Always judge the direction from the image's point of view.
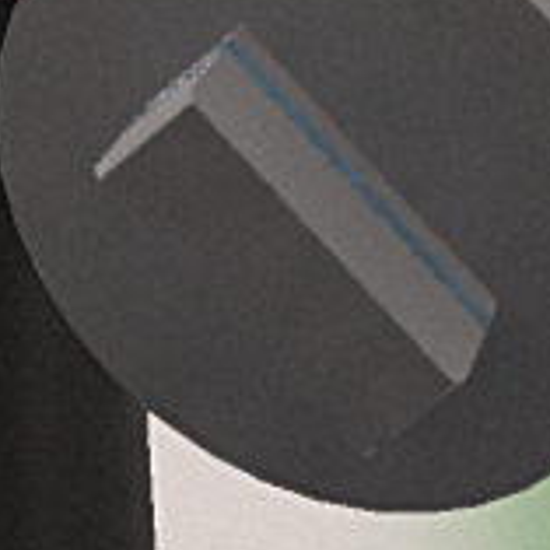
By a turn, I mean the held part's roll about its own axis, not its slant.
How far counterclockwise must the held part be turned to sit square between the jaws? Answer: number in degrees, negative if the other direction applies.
6
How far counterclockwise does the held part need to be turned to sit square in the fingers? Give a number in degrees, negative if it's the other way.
6
